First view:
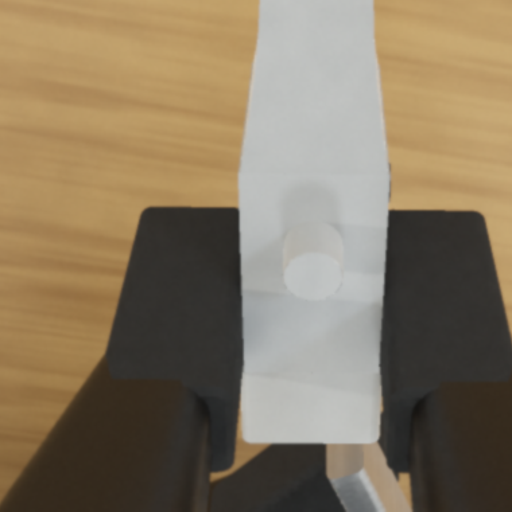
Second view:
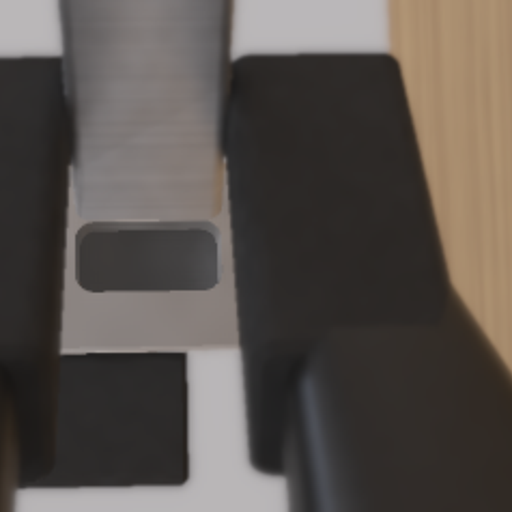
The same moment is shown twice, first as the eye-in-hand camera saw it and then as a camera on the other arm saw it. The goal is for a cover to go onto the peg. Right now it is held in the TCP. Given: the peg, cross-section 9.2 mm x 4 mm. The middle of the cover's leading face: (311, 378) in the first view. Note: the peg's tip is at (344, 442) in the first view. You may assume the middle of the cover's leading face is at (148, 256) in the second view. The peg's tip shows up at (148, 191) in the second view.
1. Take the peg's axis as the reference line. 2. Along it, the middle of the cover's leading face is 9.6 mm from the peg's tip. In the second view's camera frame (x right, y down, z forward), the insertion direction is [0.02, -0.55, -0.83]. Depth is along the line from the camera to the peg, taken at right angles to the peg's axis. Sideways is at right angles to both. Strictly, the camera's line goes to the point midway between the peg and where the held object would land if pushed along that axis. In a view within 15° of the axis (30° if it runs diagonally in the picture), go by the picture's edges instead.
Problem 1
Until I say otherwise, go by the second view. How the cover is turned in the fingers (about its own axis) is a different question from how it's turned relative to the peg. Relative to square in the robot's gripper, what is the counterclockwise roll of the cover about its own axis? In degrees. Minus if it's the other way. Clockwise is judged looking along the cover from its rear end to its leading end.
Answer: 0.0

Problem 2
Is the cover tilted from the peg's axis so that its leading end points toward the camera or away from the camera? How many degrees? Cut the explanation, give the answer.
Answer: toward, 21.8°

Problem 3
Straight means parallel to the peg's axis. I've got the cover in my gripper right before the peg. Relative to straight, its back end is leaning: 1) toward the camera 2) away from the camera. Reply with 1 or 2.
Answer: 2

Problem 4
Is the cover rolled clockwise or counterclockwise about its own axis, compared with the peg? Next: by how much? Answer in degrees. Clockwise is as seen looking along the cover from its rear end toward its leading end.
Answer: 0.0°
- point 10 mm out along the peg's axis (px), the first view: (309, 375)
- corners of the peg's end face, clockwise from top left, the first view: (326, 415), (361, 405), (364, 471), (327, 481)
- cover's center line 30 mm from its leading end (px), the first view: (315, 113)
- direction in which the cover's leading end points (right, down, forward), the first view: [-0.03, 0.84, 0.54]
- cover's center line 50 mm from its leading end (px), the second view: (149, 287)
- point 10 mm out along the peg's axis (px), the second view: (149, 258)
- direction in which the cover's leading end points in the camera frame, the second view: [0.03, -0.20, -0.98]
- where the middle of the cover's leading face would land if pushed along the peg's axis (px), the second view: (147, 191)
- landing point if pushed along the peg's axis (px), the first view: (344, 442)

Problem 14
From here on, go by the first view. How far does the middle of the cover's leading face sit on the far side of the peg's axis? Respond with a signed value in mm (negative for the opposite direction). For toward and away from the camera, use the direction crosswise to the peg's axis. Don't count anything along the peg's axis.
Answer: -0.1

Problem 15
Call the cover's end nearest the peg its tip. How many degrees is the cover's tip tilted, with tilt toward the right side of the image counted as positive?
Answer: -20.6°
